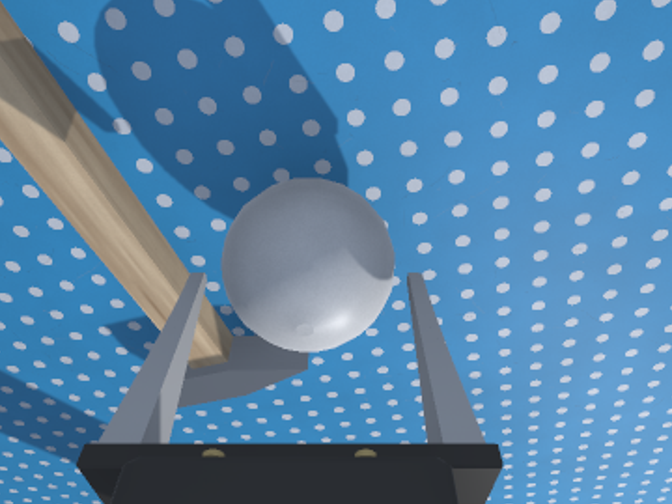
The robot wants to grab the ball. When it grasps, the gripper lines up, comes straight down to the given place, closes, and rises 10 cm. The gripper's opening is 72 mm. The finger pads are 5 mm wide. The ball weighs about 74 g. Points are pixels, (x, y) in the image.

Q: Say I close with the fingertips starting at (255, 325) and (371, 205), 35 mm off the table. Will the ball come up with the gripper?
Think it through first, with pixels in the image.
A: Way in: clear.
The fingers overlap it by 27 mm from their tips.
Width at the pads: 60 mm
Once gripped, the pads press on it about 10° from head-on.
Weight: about 74 g
Center of mass: (309, 264), 0 mm horizontally from the middle of where it's gripped
The pads can hold that.
Answer: Yes.
